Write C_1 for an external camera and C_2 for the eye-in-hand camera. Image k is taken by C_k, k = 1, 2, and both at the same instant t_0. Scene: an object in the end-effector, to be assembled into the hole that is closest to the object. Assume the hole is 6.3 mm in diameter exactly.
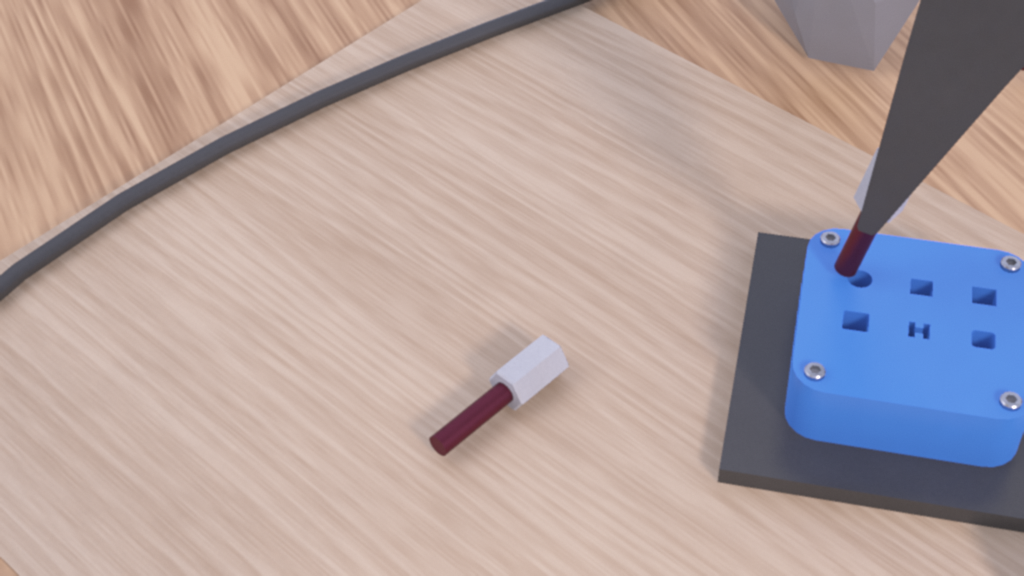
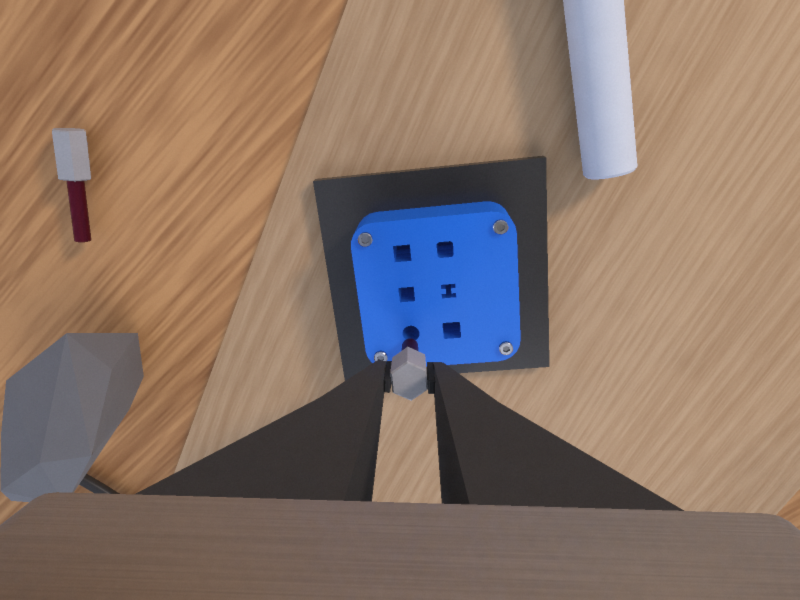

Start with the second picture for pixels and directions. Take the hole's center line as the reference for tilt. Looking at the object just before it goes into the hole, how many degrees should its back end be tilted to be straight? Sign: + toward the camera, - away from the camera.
-11°

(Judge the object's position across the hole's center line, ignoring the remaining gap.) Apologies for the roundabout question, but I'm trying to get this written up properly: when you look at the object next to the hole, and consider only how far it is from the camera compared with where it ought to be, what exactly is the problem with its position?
It's too far from the camera

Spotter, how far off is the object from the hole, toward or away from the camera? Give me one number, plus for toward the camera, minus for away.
-4 mm
